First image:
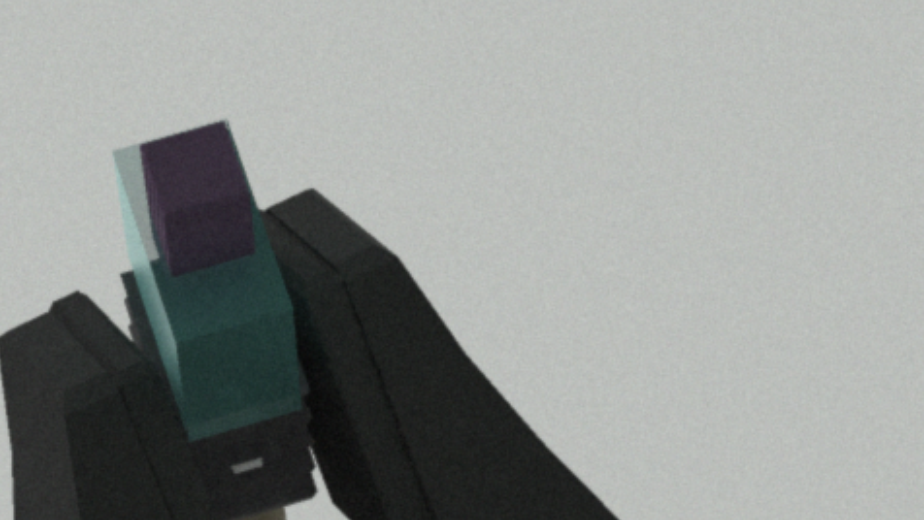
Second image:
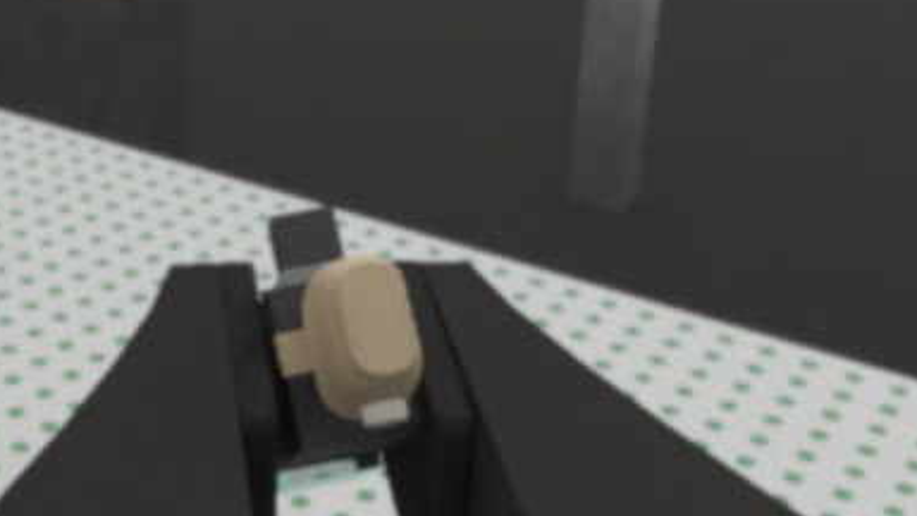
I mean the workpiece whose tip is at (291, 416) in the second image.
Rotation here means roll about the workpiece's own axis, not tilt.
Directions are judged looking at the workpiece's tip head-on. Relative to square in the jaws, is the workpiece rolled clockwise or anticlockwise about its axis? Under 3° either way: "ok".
clockwise
